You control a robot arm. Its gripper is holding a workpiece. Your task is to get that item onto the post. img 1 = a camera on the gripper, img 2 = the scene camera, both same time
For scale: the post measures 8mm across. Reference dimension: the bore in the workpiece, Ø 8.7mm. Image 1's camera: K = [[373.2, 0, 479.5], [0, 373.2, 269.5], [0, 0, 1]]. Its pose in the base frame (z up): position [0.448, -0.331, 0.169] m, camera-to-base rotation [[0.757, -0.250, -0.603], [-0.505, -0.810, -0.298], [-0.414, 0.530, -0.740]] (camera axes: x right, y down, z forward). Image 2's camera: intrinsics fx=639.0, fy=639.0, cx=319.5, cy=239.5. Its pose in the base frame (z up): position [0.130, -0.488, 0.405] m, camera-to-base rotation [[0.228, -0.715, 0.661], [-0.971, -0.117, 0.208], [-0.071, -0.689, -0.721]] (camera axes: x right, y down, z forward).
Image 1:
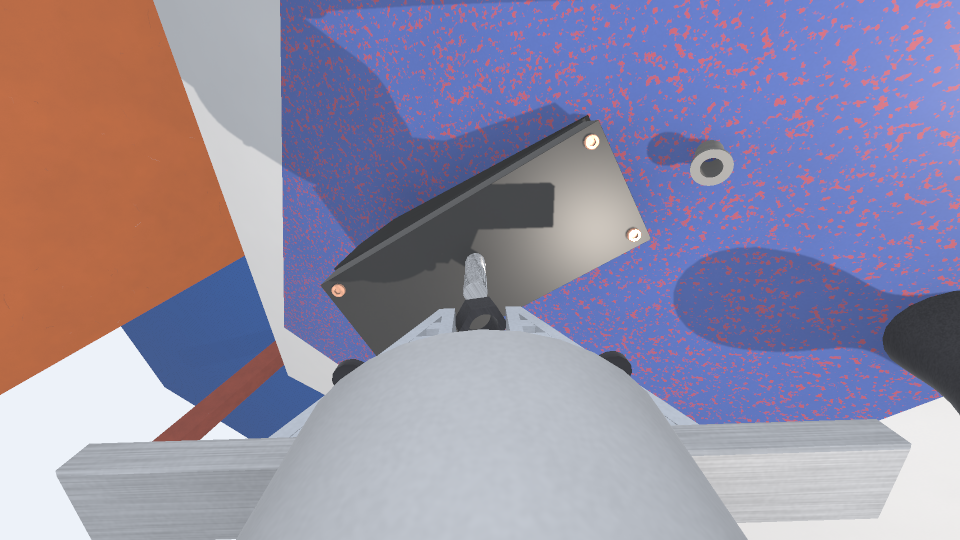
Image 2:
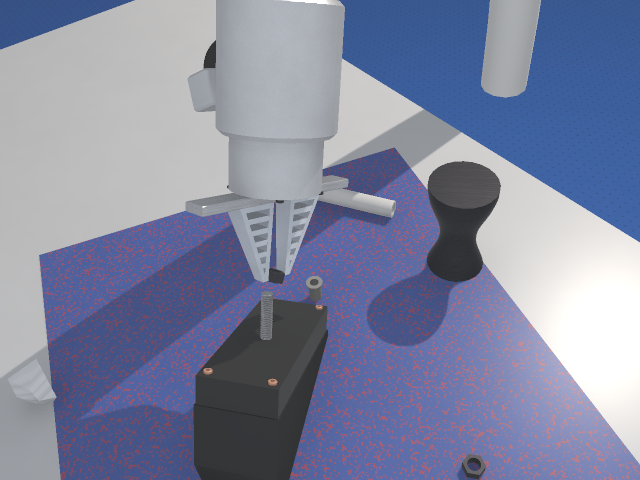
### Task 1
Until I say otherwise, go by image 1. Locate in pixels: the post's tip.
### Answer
(475, 293)
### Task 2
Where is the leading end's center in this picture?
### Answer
(476, 316)
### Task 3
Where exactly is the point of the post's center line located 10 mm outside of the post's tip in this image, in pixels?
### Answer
(475, 307)
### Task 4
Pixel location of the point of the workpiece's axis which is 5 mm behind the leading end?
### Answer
(482, 324)
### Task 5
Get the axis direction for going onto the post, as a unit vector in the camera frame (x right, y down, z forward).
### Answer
[-0.01, -0.34, 0.94]
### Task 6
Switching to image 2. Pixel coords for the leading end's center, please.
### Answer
(271, 280)
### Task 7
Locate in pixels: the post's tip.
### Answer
(267, 293)
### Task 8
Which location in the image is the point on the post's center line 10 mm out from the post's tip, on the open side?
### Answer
(267, 278)
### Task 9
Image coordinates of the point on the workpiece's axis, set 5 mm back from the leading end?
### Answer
(273, 273)
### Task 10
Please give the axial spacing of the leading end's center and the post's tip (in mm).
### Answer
10
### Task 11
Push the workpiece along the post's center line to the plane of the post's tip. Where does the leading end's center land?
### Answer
(271, 294)
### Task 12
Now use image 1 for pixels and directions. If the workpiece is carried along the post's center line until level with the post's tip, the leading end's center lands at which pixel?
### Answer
(476, 303)
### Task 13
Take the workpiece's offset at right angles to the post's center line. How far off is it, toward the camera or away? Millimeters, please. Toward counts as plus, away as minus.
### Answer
-3 mm
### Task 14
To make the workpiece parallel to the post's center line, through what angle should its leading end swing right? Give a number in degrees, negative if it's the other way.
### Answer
17
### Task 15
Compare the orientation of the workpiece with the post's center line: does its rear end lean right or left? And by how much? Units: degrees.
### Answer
17 degrees right
